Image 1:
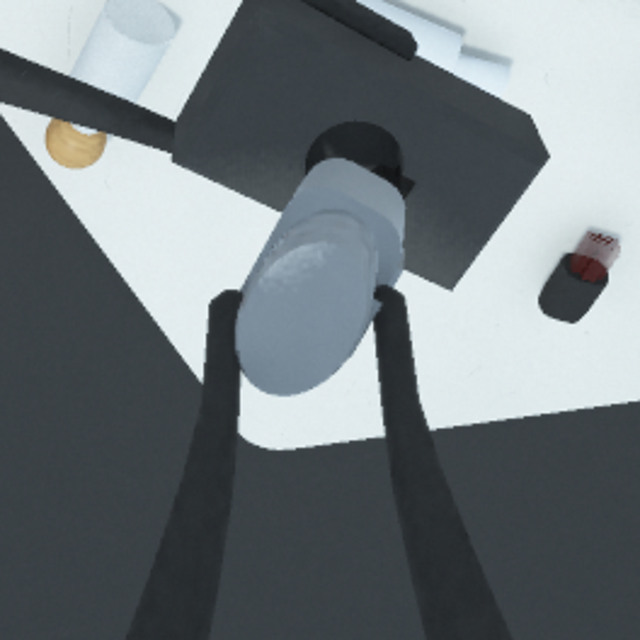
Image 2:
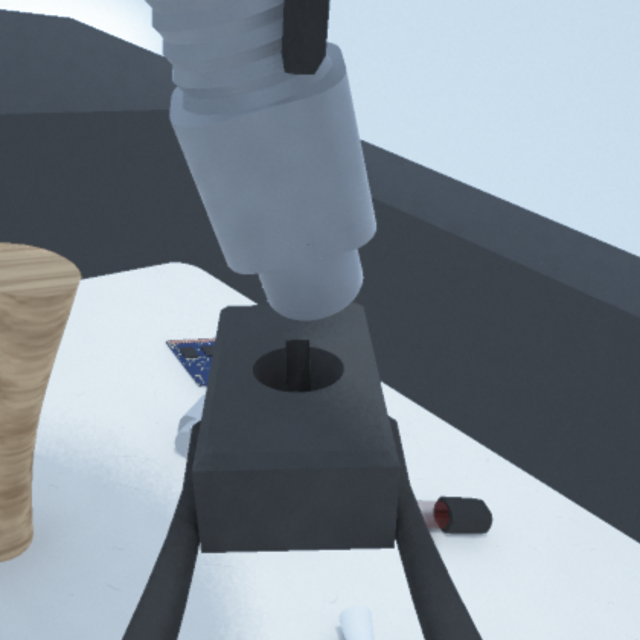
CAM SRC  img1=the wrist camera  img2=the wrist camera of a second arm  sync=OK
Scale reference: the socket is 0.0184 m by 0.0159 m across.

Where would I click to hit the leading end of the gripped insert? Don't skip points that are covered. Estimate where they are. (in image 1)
(337,225)
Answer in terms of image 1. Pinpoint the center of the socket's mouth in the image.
(354,165)
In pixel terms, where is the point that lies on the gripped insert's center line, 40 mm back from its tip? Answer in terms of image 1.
(310,296)
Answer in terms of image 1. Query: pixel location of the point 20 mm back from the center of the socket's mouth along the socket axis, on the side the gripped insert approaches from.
(364,231)
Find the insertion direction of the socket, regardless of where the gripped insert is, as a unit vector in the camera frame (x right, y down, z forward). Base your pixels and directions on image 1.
[-0.05, -0.49, 0.87]
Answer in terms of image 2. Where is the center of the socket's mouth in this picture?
(298,368)
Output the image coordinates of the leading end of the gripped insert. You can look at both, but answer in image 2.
(315,287)
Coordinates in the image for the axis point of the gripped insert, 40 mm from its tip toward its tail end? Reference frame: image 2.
(243,38)
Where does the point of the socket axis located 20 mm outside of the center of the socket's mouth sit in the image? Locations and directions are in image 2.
(296,259)
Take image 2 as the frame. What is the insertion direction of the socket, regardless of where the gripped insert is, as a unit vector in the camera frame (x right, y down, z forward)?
[0.02, 0.87, 0.50]
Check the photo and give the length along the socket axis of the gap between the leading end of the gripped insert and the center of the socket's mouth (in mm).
16.2 mm
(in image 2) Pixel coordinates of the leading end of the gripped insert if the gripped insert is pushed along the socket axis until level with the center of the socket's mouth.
(315,375)
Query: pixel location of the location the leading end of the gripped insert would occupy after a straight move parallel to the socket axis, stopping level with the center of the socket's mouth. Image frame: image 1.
(331,173)
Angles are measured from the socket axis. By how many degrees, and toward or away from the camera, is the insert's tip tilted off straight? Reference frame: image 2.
17 degrees, away from the camera.
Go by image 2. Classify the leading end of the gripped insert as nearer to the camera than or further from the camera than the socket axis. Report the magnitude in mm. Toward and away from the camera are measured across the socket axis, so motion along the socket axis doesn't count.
nearer, 2.6 mm
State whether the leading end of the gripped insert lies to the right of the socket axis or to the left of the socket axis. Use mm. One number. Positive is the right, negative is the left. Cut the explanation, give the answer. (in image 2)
2.9
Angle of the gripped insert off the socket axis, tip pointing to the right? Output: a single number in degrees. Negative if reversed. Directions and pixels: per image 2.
12
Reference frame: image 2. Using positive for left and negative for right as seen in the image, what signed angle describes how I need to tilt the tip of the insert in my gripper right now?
12°
